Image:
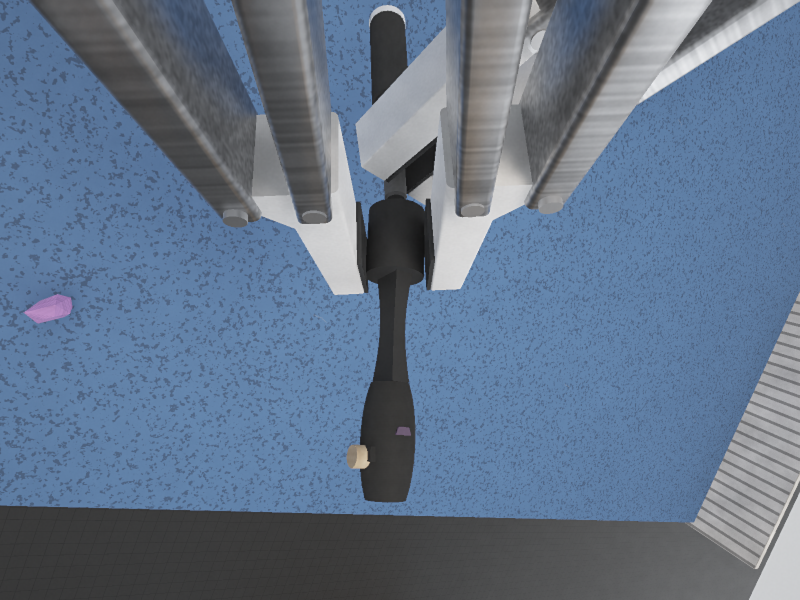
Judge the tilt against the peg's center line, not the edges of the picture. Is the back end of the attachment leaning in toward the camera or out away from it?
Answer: away

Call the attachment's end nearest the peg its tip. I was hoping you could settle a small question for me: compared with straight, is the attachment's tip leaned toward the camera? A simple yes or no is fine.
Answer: Yes

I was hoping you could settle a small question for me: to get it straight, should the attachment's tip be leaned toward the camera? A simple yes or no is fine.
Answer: No

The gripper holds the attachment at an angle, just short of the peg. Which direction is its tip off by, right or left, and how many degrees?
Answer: Right, 5 degrees

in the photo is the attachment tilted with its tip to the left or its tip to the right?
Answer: right

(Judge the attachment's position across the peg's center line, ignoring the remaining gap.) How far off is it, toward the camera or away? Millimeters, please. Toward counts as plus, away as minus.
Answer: -4 mm
